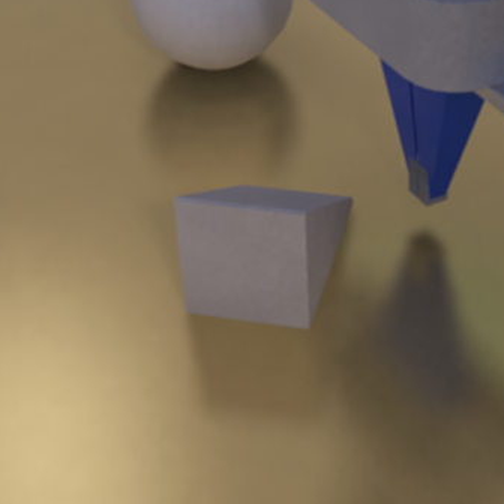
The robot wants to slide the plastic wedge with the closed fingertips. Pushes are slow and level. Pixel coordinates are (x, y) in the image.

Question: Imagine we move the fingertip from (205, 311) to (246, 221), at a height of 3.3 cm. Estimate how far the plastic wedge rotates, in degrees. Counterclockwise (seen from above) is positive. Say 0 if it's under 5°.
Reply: 0
